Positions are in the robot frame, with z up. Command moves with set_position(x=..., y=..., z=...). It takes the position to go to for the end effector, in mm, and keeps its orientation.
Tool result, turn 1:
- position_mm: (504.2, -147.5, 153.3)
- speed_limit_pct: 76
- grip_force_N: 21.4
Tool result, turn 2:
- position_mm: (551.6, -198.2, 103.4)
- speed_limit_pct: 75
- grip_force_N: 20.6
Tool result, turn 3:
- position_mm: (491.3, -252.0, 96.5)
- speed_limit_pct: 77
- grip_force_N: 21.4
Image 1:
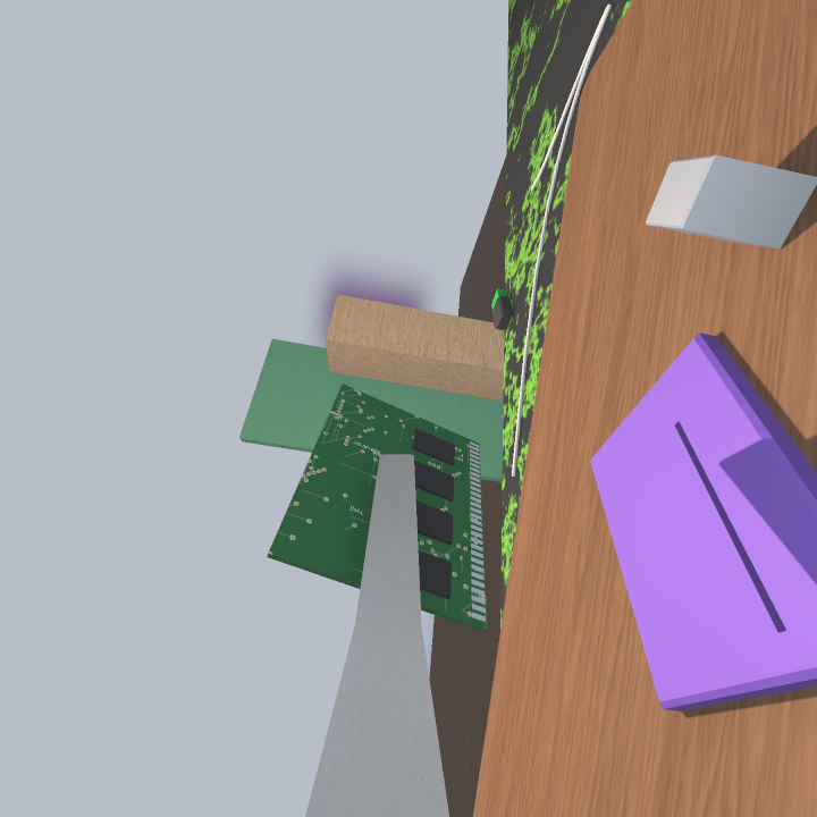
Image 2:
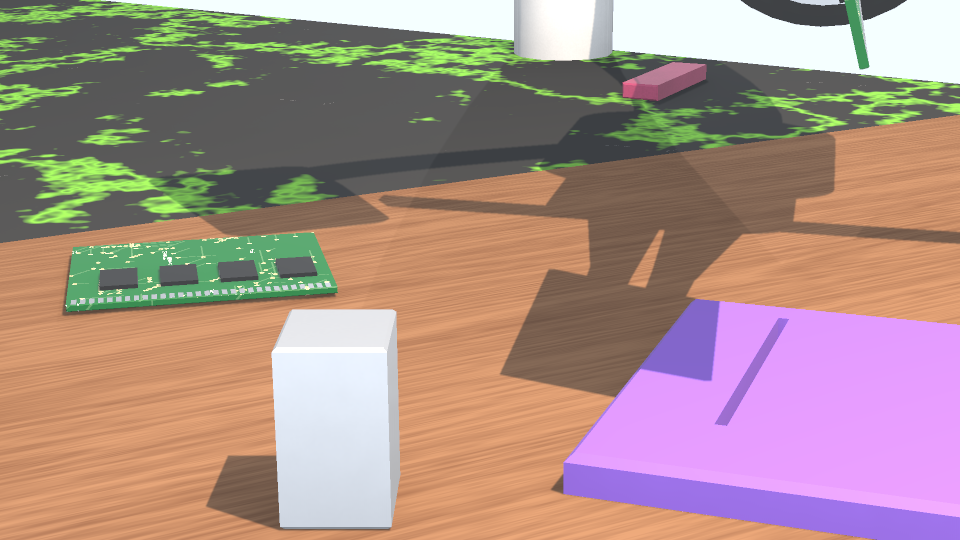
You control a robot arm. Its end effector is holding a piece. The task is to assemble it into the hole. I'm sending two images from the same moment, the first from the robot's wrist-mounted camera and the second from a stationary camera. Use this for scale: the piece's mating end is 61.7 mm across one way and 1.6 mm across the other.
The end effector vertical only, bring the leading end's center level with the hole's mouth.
set_position(x=491.3, y=-252.0, z=32.9)
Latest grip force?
21.4 N
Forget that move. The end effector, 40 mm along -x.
set_position(x=451.3, y=-252.0, z=96.5)
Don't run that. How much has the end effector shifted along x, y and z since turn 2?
(-60.3, -53.8, -6.9)
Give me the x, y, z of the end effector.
(491.3, -252.0, 96.5)
